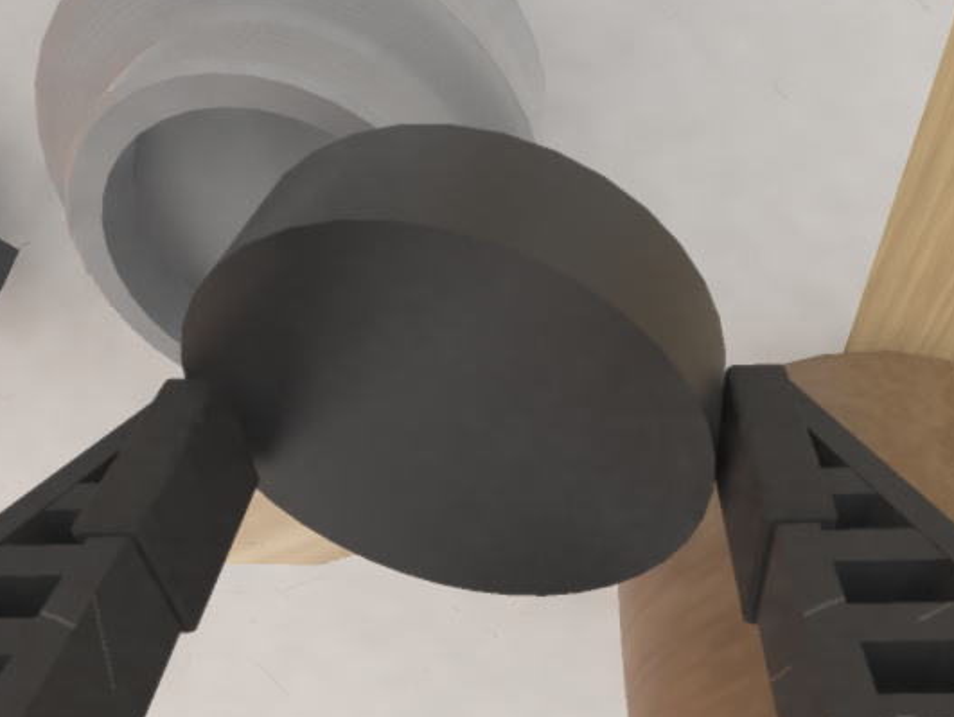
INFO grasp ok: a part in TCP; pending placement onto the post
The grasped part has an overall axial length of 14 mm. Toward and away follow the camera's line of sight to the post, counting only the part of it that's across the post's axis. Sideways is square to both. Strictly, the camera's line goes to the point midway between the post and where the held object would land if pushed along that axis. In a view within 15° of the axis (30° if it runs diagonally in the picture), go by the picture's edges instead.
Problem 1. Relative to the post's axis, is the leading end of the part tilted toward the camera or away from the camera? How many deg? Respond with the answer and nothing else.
toward, 6 degrees
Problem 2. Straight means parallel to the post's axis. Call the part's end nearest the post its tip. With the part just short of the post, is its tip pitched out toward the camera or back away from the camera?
Out toward the camera
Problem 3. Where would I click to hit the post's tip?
[278, 271]
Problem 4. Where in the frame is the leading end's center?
[482, 355]
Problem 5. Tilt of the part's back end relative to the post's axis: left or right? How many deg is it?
left, 9 degrees
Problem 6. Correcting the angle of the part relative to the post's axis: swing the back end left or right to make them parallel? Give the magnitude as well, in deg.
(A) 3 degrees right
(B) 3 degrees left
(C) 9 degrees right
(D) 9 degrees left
C
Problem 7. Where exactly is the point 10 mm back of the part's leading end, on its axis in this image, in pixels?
[457, 422]
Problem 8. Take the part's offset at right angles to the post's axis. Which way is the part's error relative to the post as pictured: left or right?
Right
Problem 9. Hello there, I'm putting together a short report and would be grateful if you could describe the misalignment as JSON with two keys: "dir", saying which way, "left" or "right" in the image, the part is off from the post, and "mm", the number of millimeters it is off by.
{"dir": "right", "mm": 24.0}
